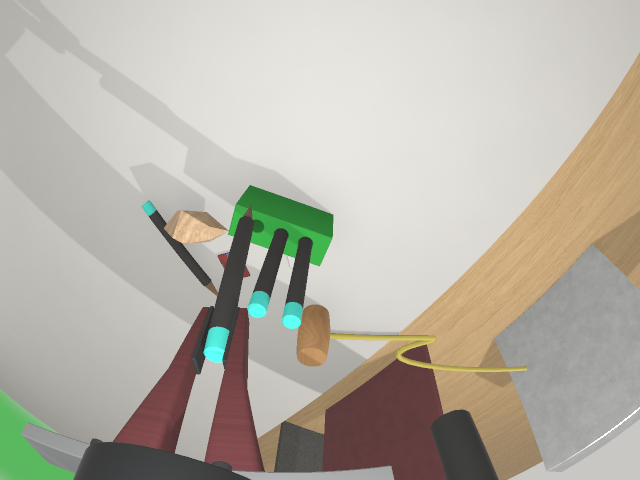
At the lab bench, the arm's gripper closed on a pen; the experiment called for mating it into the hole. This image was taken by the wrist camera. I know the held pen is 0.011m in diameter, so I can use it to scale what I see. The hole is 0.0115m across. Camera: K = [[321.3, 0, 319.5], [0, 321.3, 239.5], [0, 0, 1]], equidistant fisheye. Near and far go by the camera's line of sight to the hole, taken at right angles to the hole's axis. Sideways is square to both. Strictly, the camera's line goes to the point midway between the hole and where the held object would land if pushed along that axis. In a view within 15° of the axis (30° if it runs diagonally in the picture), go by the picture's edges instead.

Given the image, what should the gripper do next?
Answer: Tilt the pen's rear end 8 degrees to the left, pivoting on its leading end. Shift the pen 11.6 mm to the right and 16.7 mm further from the camera. Then slide it straight in.

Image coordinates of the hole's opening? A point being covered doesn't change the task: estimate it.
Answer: (256, 226)

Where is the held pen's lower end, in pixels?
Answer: (250, 206)

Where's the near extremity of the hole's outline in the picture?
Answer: (260, 220)

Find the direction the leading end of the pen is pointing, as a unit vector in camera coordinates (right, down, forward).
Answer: [-0.06, -0.56, 0.83]

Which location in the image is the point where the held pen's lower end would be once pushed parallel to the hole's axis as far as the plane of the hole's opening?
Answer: (253, 202)

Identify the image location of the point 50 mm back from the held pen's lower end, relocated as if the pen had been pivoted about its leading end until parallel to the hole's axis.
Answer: (230, 239)

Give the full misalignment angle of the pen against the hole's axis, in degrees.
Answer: 8 degrees

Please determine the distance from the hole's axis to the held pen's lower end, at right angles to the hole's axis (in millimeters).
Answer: 20.3 mm
